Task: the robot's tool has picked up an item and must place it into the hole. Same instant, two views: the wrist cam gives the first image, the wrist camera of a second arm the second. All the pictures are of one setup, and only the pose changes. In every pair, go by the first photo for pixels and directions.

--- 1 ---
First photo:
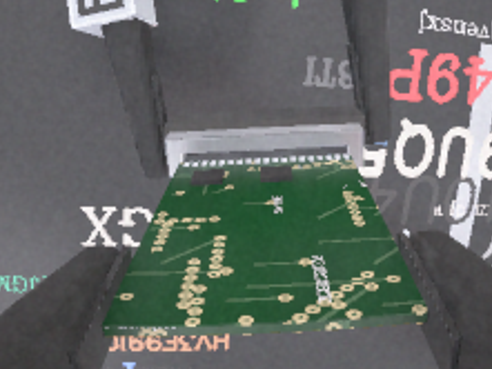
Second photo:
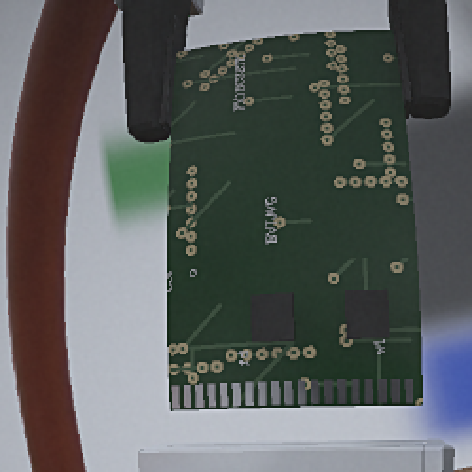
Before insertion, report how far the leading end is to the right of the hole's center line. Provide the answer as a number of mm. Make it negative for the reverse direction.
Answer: 0.0
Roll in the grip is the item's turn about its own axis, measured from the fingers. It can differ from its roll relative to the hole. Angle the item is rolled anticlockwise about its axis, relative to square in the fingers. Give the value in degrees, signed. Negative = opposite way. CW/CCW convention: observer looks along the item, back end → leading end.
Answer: 0
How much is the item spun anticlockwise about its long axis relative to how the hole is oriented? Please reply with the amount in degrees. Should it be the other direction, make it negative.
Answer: 0
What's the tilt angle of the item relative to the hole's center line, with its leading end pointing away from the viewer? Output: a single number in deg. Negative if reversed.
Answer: 0
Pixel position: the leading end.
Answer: [264, 161]
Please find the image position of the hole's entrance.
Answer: [264, 154]
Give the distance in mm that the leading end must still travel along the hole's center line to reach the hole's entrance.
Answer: 5.7 mm

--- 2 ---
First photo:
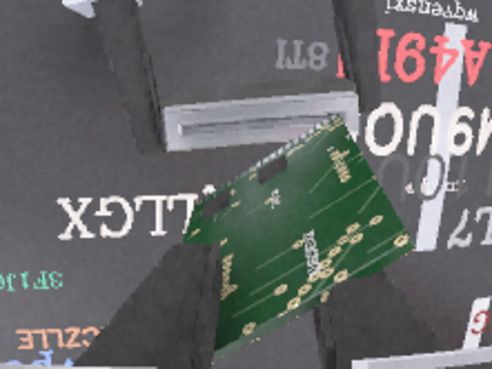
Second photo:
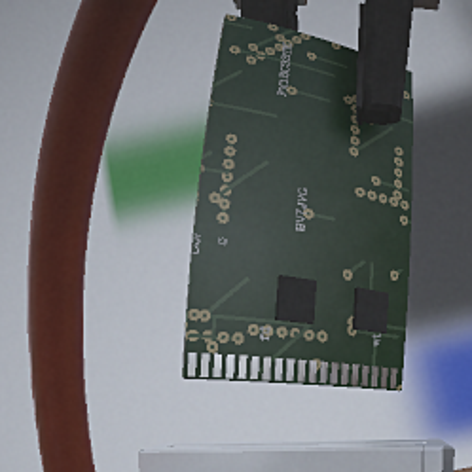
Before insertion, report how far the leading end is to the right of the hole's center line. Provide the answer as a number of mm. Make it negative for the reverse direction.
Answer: -2.4
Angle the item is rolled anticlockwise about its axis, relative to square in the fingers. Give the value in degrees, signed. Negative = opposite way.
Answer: 31
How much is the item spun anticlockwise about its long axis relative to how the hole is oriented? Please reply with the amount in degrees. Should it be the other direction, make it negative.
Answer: 30
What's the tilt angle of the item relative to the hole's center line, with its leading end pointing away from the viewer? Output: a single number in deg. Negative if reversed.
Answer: 2
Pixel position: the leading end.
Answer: [266, 161]
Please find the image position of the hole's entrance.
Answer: [263, 123]
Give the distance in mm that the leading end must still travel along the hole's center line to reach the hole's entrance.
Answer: 9.1 mm

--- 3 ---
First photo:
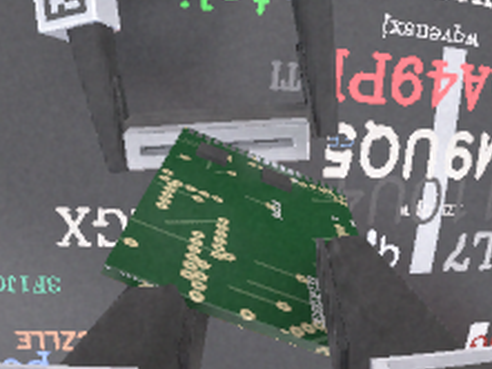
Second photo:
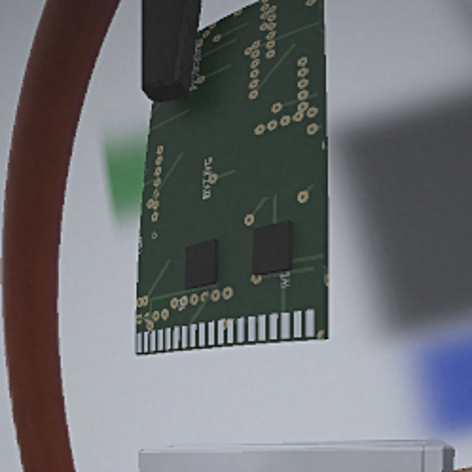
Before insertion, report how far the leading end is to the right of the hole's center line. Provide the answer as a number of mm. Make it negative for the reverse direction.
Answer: 11.7
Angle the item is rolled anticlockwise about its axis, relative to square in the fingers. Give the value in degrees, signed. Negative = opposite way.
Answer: -26
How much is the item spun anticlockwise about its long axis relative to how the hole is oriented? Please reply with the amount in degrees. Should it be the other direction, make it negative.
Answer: -26
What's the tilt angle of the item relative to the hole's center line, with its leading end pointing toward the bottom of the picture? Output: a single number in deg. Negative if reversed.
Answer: -1
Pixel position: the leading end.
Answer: [263, 161]
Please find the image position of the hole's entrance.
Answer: [215, 147]
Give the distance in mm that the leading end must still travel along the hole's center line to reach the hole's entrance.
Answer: 15.3 mm

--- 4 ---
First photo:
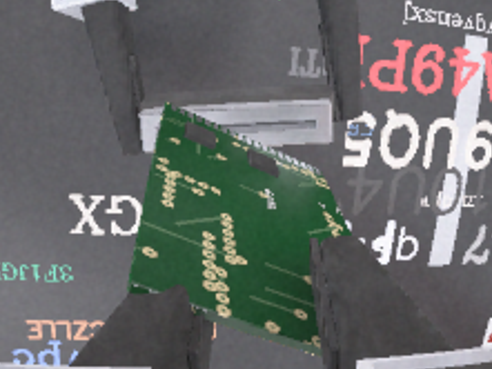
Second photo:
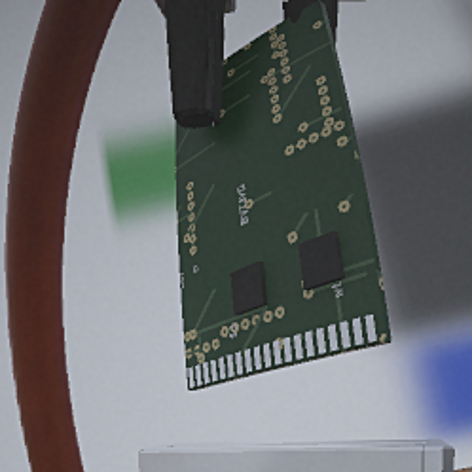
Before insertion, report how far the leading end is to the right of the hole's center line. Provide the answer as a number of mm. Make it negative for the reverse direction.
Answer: 2.6
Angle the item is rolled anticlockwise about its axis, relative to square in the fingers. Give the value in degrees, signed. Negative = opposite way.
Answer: -30
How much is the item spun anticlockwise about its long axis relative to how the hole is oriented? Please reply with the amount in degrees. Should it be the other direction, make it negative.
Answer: -30
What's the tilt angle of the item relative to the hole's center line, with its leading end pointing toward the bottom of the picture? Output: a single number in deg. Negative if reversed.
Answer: -7
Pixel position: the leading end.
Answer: [244, 139]
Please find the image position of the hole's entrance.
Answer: [235, 128]
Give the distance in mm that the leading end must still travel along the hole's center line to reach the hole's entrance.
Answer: 11.5 mm

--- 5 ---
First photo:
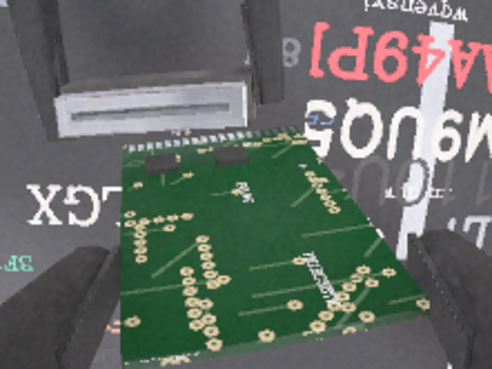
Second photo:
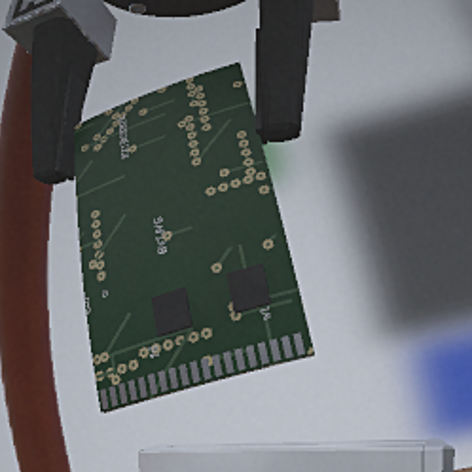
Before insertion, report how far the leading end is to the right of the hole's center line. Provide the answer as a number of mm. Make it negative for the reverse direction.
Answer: 16.2
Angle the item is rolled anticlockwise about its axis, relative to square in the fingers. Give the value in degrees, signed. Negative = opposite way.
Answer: -1
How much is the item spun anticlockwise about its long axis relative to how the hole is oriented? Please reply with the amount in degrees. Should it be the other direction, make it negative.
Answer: 0
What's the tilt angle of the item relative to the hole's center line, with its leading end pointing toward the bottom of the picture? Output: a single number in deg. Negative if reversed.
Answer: -7
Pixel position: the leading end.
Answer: [210, 138]
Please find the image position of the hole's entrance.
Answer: [147, 112]
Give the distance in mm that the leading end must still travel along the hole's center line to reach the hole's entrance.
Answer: 9.7 mm

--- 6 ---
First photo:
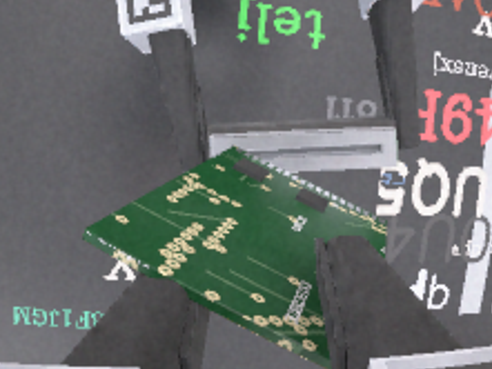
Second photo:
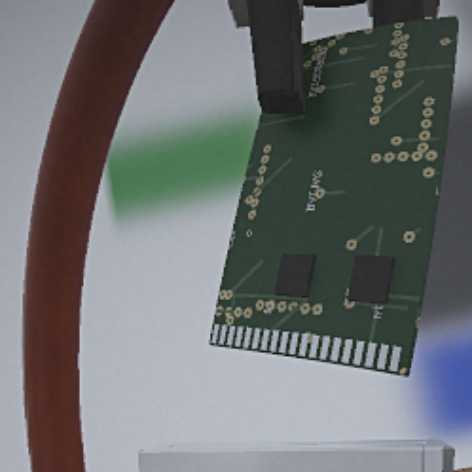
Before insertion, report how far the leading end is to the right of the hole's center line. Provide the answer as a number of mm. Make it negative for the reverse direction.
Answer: 0.2
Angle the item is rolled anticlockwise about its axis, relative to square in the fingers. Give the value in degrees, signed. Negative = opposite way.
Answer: -27
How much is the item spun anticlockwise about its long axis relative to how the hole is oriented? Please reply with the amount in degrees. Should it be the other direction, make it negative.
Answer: -27
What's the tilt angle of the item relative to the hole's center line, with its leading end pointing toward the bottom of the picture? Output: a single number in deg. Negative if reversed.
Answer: -1
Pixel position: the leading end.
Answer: [308, 185]
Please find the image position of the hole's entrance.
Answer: [304, 152]
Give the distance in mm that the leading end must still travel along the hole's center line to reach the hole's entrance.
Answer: 13.5 mm
